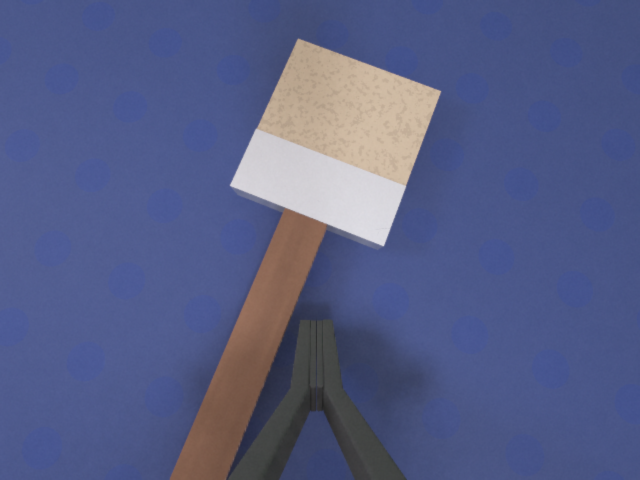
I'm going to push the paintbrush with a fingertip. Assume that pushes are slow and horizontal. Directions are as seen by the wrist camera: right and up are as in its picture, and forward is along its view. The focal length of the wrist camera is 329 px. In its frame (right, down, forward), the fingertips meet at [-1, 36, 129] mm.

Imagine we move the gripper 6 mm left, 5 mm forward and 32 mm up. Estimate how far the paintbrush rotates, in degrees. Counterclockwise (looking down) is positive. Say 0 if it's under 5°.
-10

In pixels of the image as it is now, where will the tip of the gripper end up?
[303, 250]
